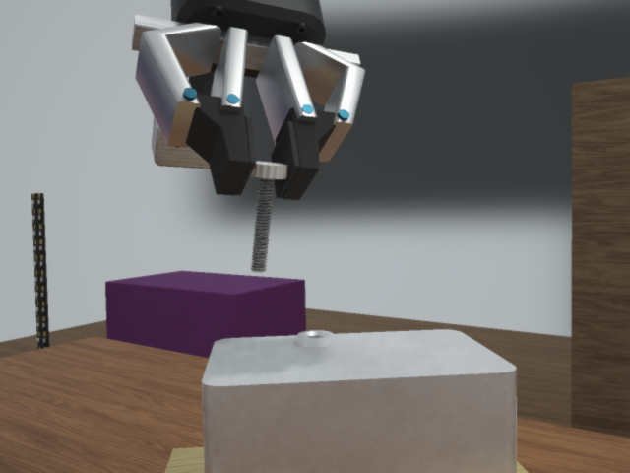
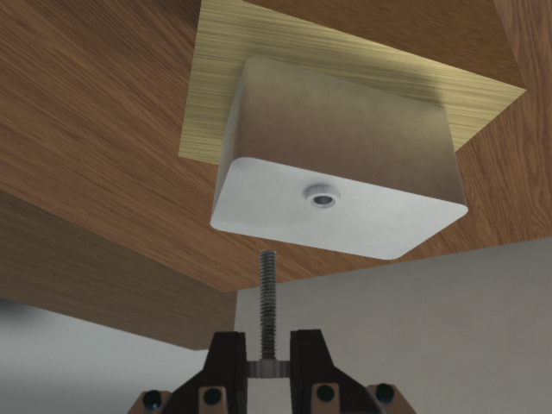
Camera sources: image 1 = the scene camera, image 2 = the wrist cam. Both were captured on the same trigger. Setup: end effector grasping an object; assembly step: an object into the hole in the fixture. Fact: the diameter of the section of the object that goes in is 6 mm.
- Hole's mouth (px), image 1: [315, 334]
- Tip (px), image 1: [258, 270]
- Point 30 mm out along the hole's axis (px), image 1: [314, 255]
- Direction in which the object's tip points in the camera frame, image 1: [-0.10, 0.98, 0.17]
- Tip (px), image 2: [267, 251]
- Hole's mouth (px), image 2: [322, 202]
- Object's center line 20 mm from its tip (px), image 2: [268, 310]
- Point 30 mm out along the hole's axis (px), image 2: [323, 275]
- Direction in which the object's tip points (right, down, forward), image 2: [-0.01, -0.94, 0.34]
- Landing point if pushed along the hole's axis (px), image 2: [271, 191]
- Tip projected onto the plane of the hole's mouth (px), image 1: [259, 336]

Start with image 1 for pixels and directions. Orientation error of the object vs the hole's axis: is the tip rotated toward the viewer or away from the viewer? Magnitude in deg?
8.2 degrees away

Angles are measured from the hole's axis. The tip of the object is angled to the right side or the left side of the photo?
It is angled to the left side.
